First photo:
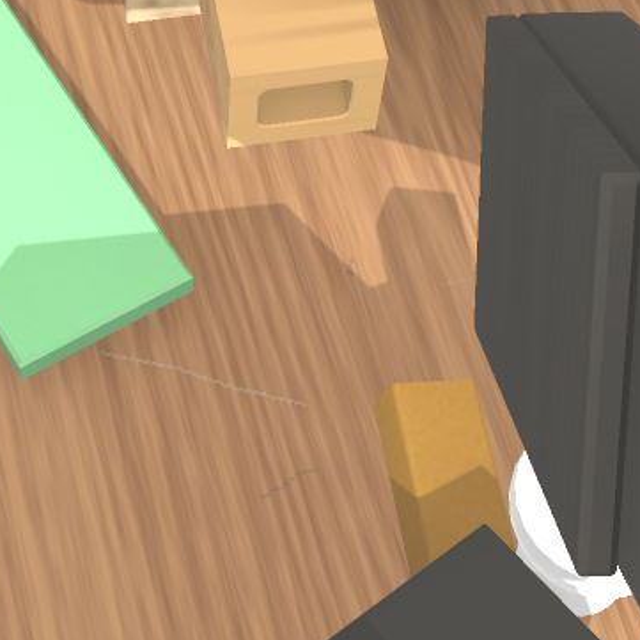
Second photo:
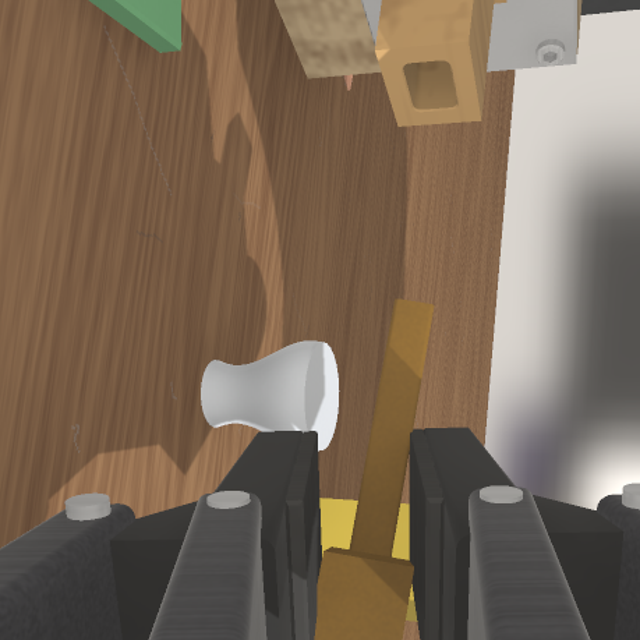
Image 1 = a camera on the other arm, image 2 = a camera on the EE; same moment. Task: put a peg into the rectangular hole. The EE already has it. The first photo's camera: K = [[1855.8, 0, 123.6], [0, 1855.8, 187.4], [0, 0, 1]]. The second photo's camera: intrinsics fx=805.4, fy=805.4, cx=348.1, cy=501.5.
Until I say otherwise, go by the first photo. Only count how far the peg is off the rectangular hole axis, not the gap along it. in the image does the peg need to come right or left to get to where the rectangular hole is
left

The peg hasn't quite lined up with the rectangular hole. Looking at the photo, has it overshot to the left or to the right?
It has overshot to the right.

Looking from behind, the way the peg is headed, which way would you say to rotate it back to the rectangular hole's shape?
Counterclockwise.

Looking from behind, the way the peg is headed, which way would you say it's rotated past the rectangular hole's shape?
Clockwise.

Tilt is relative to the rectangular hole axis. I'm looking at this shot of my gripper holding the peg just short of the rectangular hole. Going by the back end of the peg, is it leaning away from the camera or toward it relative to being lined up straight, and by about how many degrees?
Away from the camera, 3°

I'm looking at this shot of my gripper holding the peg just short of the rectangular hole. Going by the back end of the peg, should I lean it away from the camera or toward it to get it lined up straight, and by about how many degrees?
Toward the camera, 3°

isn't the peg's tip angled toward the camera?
yes
